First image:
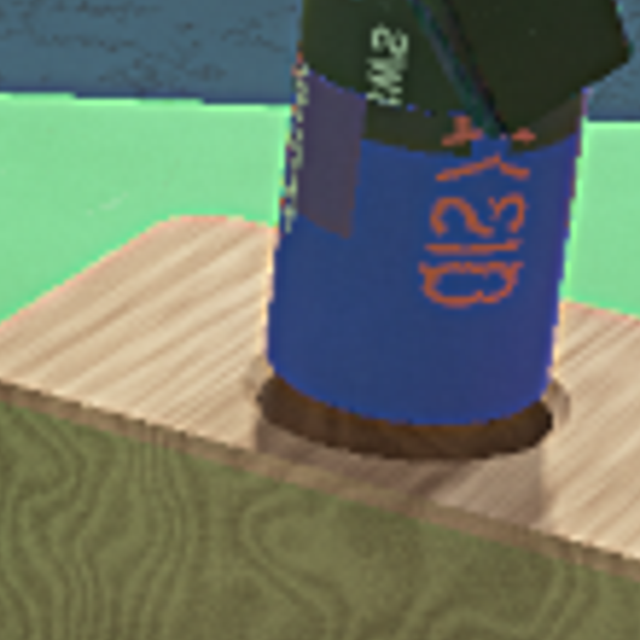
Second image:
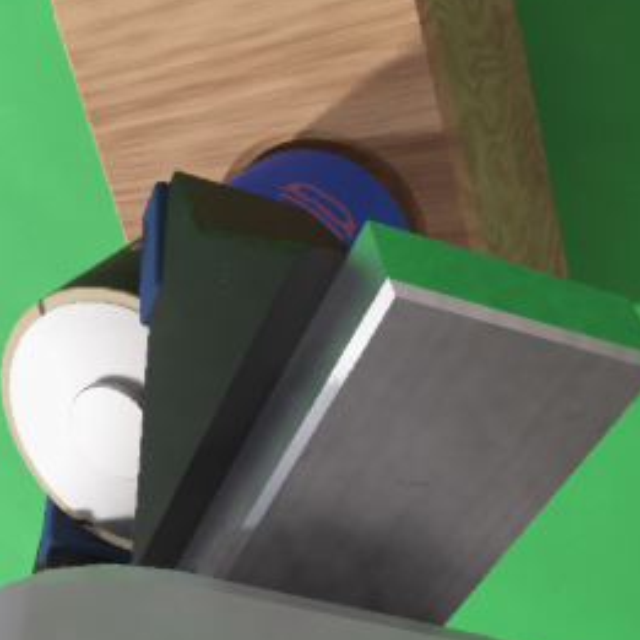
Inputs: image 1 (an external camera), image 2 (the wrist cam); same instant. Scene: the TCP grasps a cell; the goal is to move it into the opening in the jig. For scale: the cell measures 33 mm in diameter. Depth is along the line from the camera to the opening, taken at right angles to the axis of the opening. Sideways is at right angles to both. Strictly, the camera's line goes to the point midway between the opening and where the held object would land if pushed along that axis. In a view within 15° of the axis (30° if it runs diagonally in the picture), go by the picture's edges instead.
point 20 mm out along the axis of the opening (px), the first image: (417, 238)
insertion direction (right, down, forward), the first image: [0.02, 0.93, 0.36]
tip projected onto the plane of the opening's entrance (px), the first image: (402, 398)
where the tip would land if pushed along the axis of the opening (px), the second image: (322, 236)

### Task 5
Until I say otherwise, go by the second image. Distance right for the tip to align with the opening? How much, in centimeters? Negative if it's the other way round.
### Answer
-0.06

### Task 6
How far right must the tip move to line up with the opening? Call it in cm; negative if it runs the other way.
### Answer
-0.06
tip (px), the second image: (312, 246)

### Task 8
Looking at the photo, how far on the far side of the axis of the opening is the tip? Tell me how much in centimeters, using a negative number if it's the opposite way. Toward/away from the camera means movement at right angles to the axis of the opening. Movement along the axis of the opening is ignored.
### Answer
-0.13

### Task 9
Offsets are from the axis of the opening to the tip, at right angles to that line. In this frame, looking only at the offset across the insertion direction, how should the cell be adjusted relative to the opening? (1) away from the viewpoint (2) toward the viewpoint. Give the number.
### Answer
1
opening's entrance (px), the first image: (405, 393)
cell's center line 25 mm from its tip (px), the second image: (251, 303)
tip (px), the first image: (405, 363)
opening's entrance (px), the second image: (315, 238)
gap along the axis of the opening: 0.46 cm
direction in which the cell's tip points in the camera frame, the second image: [0.47, -0.30, 0.83]

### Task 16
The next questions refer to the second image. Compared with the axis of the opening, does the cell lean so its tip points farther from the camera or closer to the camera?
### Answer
farther

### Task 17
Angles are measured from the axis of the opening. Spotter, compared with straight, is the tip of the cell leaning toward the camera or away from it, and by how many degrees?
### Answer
Away from the camera, 3°

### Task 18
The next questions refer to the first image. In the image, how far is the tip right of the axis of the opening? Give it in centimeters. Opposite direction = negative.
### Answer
-0.03

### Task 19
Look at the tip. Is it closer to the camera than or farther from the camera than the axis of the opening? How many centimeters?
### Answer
0.14 cm closer

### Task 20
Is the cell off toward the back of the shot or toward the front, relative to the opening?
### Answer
Toward the front
